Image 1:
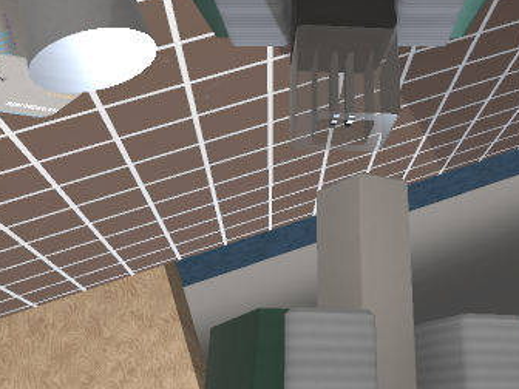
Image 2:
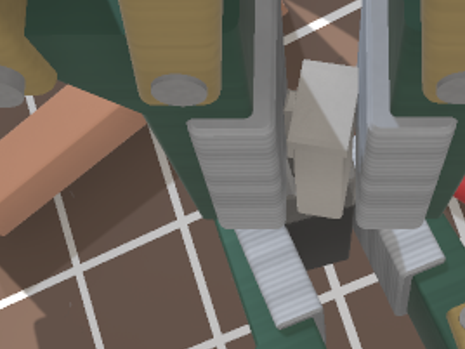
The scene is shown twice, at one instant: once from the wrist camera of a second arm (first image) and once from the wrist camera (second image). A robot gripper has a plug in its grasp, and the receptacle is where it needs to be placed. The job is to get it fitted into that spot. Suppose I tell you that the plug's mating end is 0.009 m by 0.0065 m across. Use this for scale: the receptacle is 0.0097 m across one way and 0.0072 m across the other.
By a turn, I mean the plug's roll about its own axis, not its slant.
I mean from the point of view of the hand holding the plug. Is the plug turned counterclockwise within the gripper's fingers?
No
